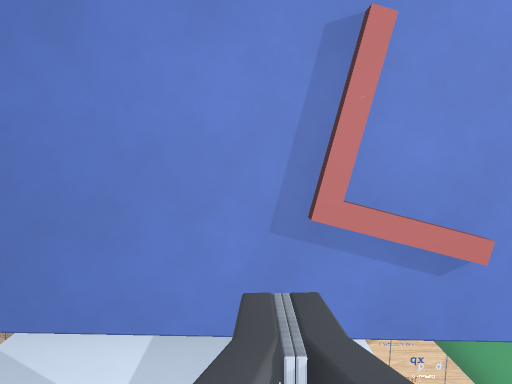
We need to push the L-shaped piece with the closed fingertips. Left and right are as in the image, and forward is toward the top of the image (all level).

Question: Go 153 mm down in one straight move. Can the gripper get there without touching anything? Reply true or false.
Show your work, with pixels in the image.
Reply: Path of the gripper's tip: [280, 311] to [263, 223]
Height above the table: 168 mm to 15 mm
Nothing is in the way.
Answer: true
